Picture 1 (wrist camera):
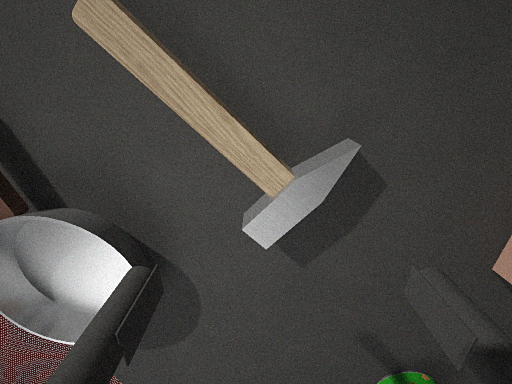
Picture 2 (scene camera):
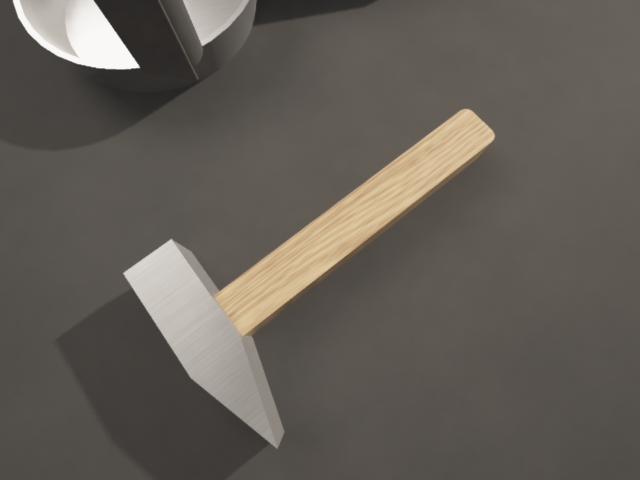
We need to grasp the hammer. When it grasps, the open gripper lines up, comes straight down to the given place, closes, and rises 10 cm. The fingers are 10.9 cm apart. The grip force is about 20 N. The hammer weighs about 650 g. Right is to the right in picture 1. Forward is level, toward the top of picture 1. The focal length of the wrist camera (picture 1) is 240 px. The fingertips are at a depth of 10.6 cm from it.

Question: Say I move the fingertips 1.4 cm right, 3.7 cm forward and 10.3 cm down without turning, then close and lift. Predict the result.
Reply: A finger hits the hammer on the way in.

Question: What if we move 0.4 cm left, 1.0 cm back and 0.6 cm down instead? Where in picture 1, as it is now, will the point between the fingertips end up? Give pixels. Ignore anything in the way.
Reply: [273, 285]
